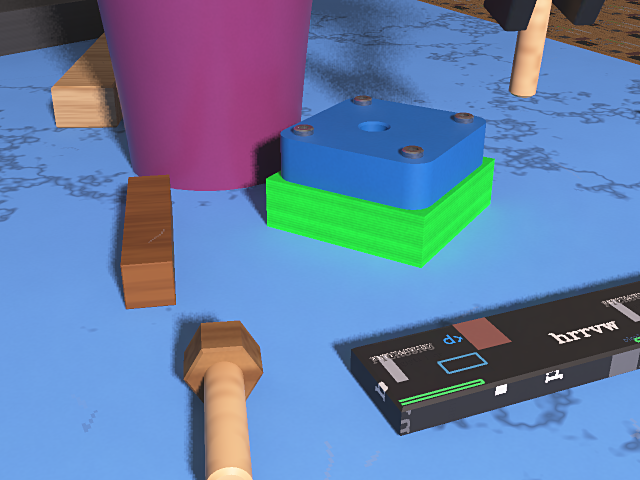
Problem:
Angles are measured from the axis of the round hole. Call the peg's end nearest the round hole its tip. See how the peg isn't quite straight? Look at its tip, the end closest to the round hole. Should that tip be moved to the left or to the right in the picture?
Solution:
Right

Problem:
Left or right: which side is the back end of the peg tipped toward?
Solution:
Right

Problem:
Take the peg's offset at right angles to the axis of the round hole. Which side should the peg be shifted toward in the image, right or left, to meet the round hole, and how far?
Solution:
Left, 35.6 mm

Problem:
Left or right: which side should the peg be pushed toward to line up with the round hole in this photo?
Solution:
left

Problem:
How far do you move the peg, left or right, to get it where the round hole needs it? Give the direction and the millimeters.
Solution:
35.6 mm left

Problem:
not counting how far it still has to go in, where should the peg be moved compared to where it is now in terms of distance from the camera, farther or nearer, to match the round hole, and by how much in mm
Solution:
nearer, 11.1 mm

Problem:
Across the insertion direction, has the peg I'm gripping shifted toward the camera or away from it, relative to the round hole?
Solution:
It has shifted away from the camera.

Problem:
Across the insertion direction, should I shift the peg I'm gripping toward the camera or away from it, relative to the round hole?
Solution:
I should shift it toward the camera.

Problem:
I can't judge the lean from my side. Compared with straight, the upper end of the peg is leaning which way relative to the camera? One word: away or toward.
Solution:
toward

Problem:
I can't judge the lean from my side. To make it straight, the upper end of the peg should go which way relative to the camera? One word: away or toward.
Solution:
away
